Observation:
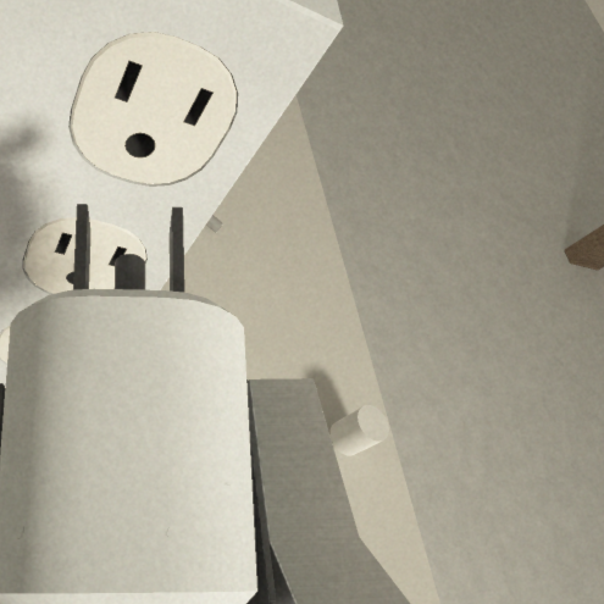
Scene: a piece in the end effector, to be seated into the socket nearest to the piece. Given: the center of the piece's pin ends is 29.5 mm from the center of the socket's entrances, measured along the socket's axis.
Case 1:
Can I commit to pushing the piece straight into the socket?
Not yet. Tilt the piece's tail end 7 degrees toward the camera, pivoting on its tip. Turn it 20 degrees clockwise, as seen from its tail end. Shift the piece 4.1 mm right and 3.9 mm away from the camera. Then slide it straight in.
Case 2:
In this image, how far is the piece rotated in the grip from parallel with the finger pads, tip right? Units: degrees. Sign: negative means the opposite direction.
2
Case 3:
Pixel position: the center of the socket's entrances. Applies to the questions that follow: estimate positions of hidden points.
(152, 119)
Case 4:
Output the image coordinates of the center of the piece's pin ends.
(130, 238)
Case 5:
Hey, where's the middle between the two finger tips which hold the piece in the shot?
(125, 409)
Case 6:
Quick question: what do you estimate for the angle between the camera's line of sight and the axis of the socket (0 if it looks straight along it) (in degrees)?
39 degrees
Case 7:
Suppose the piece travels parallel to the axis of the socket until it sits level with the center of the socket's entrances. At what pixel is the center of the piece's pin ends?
(127, 99)
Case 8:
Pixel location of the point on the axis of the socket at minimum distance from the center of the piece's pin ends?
(158, 255)
